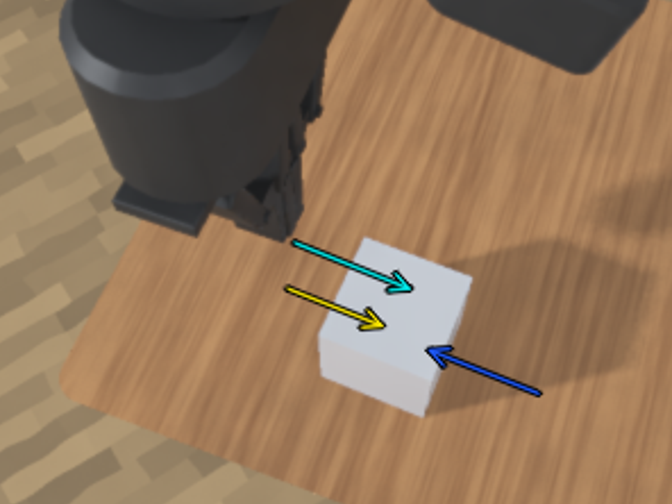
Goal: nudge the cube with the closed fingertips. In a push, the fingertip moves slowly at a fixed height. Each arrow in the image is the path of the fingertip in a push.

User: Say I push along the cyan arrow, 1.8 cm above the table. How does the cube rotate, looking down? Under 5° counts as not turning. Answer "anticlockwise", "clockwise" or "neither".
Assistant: clockwise
